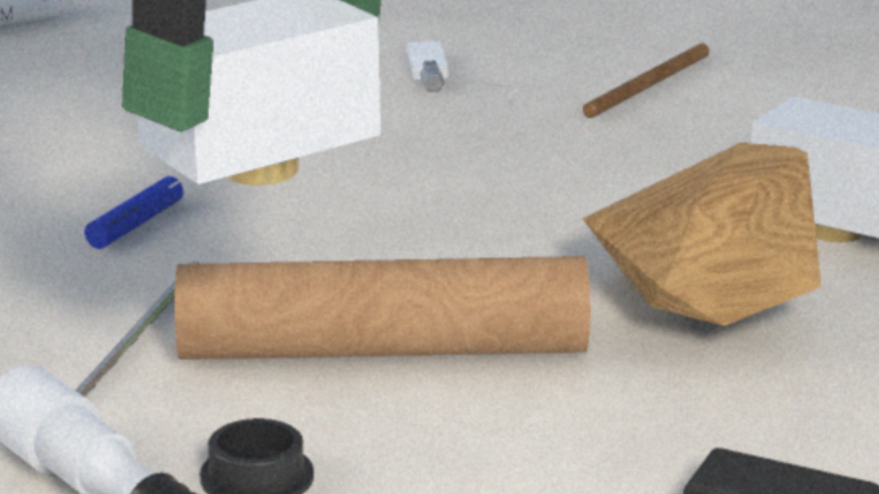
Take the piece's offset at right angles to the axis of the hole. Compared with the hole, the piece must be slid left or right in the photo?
Left
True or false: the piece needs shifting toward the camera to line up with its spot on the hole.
False
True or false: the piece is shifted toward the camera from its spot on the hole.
True
